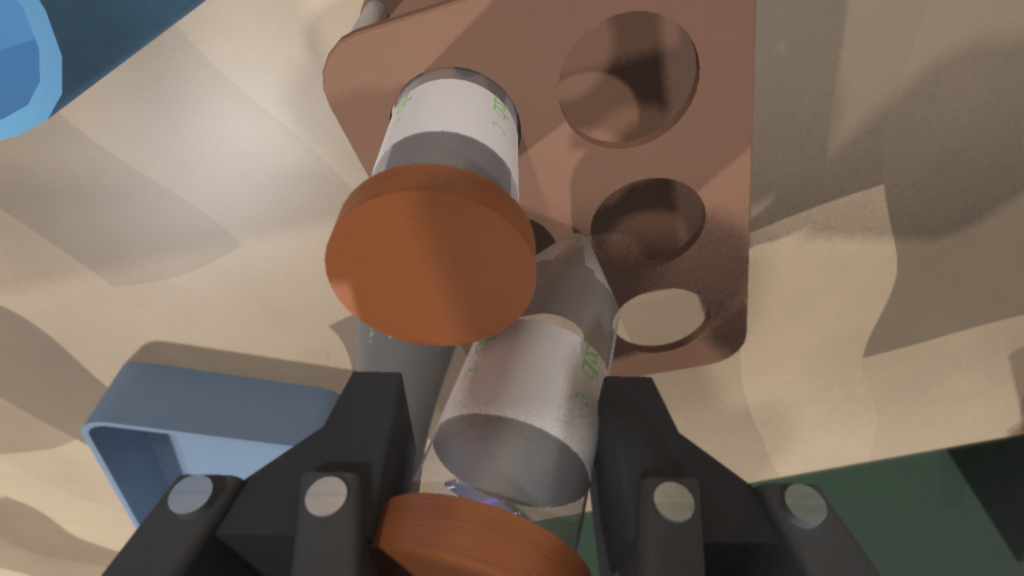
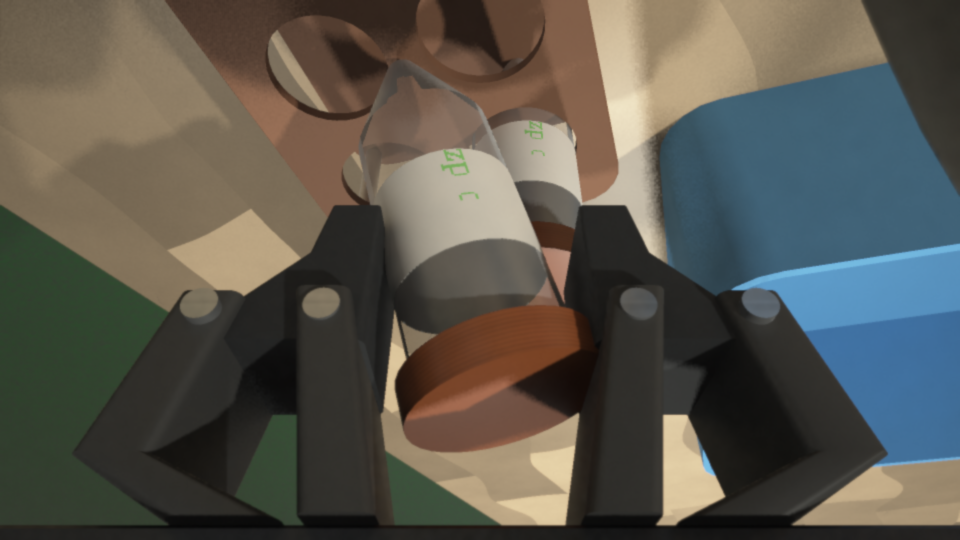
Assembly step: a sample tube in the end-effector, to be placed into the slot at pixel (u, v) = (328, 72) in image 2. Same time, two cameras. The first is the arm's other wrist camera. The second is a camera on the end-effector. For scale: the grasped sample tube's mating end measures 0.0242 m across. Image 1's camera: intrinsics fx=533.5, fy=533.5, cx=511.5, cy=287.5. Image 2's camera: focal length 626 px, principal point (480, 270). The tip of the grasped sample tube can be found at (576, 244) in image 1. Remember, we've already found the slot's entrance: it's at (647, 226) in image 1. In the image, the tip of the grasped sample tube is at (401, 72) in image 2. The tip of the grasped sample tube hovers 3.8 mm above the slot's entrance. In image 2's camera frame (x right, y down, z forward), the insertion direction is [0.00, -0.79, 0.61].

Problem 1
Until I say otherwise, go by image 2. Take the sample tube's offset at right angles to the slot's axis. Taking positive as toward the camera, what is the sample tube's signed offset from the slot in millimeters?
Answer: +7.2 mm
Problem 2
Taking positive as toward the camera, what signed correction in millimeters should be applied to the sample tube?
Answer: -7.2 mm
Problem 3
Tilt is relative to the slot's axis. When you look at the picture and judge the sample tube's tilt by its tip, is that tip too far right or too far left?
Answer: The tip is too far left.
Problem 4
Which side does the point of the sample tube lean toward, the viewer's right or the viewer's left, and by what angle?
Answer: The viewer's left, 15°
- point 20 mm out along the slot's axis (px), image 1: (665, 288)
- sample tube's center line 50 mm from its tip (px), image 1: (518, 433)
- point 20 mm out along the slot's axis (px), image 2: (312, 135)
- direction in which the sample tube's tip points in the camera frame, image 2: [-0.26, -0.78, 0.57]
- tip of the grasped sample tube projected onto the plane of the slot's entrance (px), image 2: (403, 61)
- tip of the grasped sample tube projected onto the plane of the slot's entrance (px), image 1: (575, 233)
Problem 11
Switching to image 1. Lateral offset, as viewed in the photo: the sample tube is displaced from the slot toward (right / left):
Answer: Left
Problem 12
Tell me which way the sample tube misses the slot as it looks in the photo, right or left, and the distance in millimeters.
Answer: Left, 16.0 millimeters
